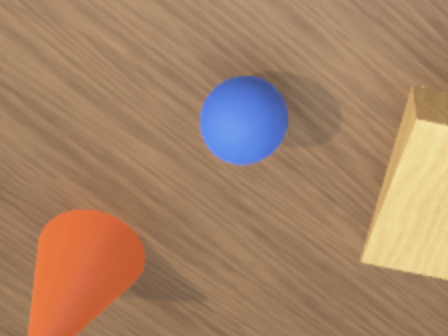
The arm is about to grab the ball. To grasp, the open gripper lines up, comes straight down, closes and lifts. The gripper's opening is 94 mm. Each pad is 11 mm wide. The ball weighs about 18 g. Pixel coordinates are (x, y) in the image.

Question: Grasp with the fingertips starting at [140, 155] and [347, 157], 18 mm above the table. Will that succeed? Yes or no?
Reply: No
